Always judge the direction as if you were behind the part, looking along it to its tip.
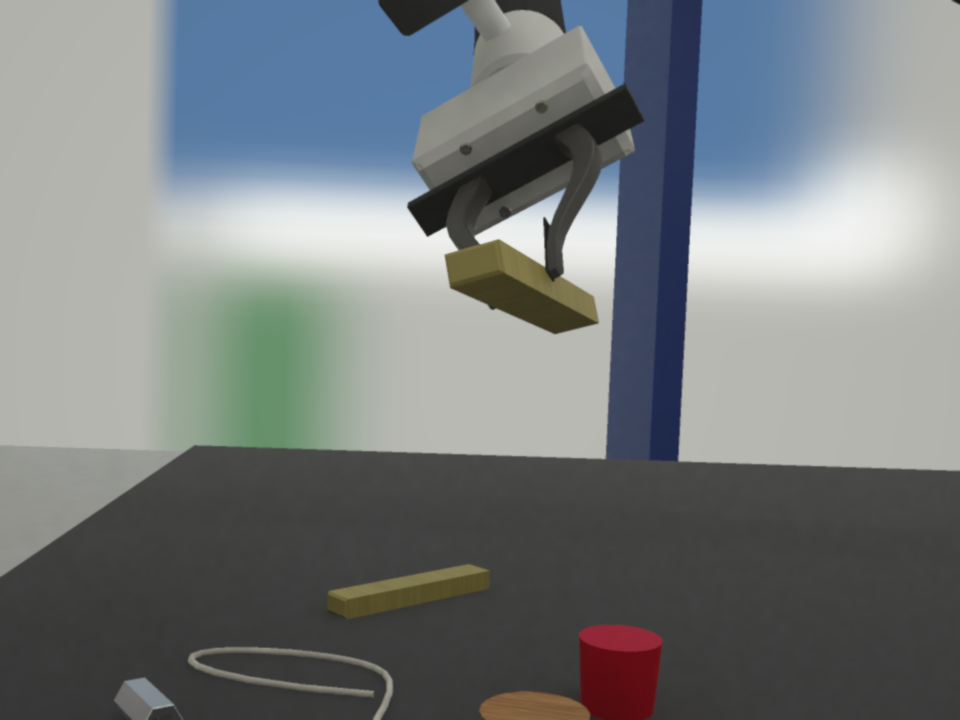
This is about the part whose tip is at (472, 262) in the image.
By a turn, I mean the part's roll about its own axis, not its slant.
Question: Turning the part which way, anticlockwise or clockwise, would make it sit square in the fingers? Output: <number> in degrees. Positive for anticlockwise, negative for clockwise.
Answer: -12
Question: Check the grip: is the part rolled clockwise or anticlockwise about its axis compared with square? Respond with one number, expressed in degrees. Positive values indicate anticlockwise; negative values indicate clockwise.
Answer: 12
